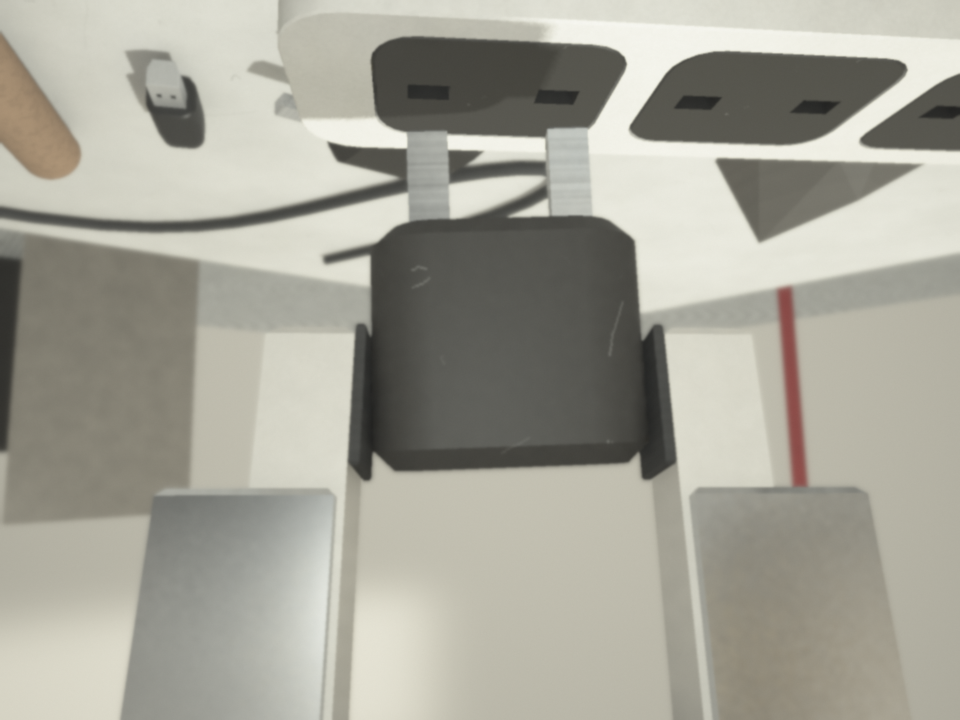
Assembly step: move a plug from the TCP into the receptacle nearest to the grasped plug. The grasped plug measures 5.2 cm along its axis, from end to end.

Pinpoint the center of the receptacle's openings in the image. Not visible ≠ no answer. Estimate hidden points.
(493, 94)

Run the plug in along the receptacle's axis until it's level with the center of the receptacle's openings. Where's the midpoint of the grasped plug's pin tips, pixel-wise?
(495, 72)

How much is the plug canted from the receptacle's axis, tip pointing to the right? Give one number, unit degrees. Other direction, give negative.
-1.1

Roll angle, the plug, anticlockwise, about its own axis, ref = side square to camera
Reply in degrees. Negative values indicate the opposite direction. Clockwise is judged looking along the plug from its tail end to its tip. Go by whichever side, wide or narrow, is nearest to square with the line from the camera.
-3.6

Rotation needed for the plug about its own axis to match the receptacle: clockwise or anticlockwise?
clockwise

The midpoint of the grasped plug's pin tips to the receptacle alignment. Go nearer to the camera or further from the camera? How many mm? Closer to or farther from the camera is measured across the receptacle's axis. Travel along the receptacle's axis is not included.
7.1 mm further

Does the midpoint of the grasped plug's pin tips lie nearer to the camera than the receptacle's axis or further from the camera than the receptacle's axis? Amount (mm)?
7.1 mm nearer

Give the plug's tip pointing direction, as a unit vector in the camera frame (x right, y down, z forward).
[-0.04, -0.99, 0.14]

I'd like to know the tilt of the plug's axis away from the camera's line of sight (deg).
65.0

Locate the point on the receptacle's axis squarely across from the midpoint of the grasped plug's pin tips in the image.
(494, 151)

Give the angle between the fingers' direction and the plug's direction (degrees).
12.0

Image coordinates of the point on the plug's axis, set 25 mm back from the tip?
(503, 286)

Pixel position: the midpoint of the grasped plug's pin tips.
(496, 132)
